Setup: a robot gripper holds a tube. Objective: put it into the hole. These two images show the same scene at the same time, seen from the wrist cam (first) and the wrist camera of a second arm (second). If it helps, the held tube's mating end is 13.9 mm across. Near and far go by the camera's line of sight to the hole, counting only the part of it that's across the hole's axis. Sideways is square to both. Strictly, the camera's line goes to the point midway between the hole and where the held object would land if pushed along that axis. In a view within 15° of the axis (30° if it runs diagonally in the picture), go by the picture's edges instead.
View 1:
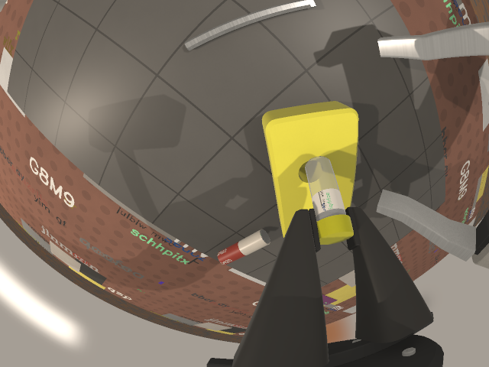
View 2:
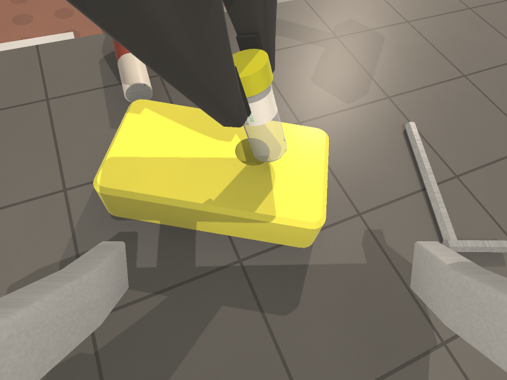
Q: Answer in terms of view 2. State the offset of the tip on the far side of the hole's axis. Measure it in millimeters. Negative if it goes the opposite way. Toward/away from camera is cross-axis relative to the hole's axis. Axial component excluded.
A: -2.3
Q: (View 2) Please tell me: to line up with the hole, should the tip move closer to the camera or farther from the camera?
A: Farther
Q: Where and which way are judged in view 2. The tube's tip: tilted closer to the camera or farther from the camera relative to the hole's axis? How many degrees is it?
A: 6 degrees closer
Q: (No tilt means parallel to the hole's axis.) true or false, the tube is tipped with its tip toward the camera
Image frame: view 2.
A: true
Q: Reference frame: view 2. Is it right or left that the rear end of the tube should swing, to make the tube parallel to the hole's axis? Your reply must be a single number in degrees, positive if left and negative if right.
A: -21
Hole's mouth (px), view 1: (311,171)
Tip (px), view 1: (317,164)
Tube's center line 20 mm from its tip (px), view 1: (326,197)
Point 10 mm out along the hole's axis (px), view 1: (316,181)
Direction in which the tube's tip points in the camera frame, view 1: [0.00, -0.83, 0.56]
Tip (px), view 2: (270,151)
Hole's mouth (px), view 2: (252,151)
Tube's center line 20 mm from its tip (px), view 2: (258,112)
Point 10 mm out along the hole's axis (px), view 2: (254,136)
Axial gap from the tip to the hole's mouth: 5.1 mm
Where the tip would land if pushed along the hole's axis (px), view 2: (269,158)
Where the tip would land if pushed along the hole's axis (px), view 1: (314,159)
